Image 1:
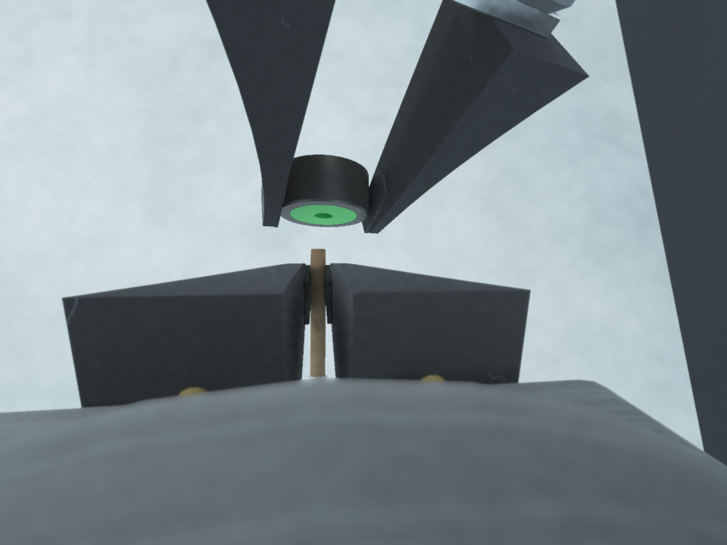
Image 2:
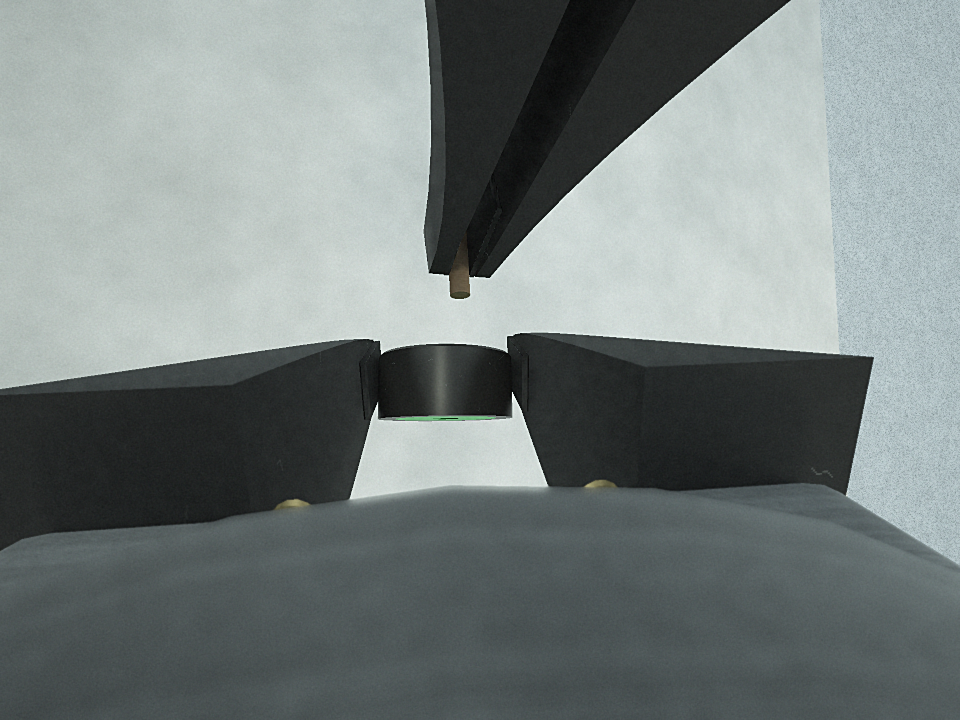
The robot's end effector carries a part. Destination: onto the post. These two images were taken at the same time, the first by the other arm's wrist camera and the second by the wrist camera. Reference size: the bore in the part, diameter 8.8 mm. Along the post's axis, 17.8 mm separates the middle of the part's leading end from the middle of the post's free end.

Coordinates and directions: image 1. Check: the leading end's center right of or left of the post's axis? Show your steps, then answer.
Leading end at (323, 215), post at (318, 249)
Gap along the axis ≈ 17.8 mm
Pushed straight on, it lands at (323, 252)
Its miss has a component of 5.6 px right
Scale that way ≈ 2.16 px/mm
Offset = 5.6 / 2.16 = 2.6 mm
Final answer: right
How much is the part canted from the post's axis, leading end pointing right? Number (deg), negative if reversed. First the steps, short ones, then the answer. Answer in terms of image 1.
Leading end at (323, 215)
20 mm back along its center line: (324, 176)
If it were straight, that would be at (323, 175)
The difference has a component of 0.8 px right
At about 2.05 px/mm, that's 0.8 / 2.05 = 0.4 mm
Its rear end leans asin(0.4 / 20) = 1° that way, so its leading end points left
Final answer: -1
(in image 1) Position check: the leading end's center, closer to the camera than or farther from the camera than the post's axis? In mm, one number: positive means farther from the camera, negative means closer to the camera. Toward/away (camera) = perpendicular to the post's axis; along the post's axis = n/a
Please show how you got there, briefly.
Image 1: leading end at (323, 215), post at (318, 249)
Image 2: leading end at (445, 356), post at (460, 295)
Let g be the gap along the axis, d the offset away from image 1's camera, and s the offset to the right in image 1
s ≈ 2.6 mm
In image 1 it looks 16.3 mm out along the axis: 0.99 g - 0.12 d = 16.3
In image 2 it looks 20.1 mm out along the axis: 0.93 g + 0.35 d - 0.11 s = 20.1
Solving: g = 17.8 mm, d = 11.0 mm
Final answer: +11.0
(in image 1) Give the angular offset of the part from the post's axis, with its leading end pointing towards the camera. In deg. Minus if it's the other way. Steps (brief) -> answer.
Leading end at (323, 215)
20 mm back along its center line: (324, 176)
If it were straight, that would be at (323, 175)
The difference has a component of 1.0 px farther from the camera
At about 0.69 px/mm, that's 1.0 / 0.69 = 1.4 mm
Its rear end leans asin(1.4 / 20) = 4° that way, so its leading end points closer to the camera
Final answer: +4
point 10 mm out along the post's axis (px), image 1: (318, 227)
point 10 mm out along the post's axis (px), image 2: (461, 324)
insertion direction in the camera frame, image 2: [-0.06, -0.97, 0.24]
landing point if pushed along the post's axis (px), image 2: (443, 306)
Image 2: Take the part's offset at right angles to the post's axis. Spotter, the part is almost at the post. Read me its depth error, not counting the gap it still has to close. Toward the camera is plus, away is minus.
-9.8 mm
